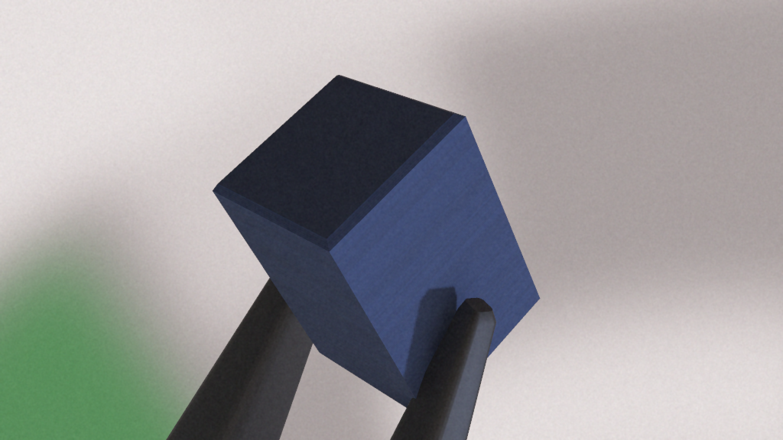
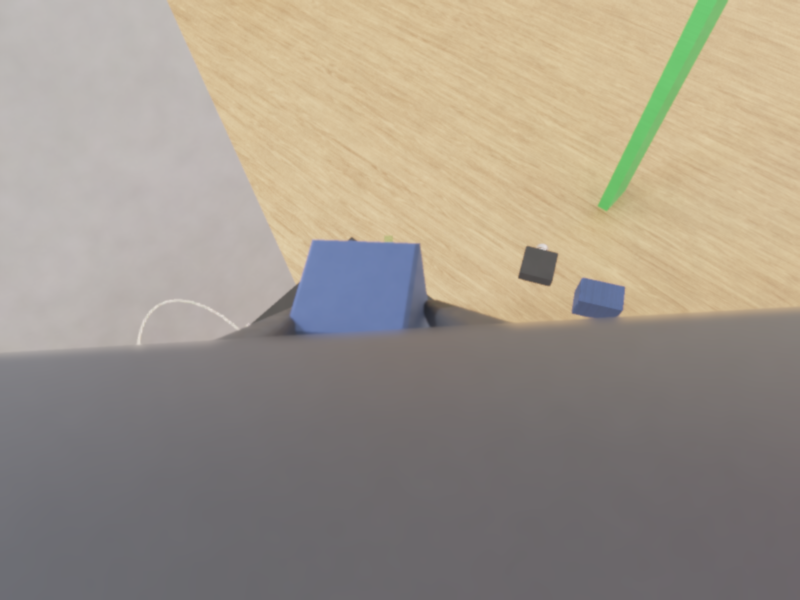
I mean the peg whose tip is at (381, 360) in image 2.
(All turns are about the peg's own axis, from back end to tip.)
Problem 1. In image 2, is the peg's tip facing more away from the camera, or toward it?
Away

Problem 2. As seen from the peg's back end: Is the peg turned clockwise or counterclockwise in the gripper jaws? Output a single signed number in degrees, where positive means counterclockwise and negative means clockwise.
-12.8

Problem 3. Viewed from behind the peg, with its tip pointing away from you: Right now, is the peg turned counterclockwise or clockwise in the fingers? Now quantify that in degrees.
12.8 degrees clockwise

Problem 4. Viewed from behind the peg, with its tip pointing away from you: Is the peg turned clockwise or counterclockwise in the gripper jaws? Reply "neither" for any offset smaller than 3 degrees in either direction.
Clockwise

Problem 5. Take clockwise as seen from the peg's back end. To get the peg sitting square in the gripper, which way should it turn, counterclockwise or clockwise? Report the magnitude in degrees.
12.8 degrees counterclockwise
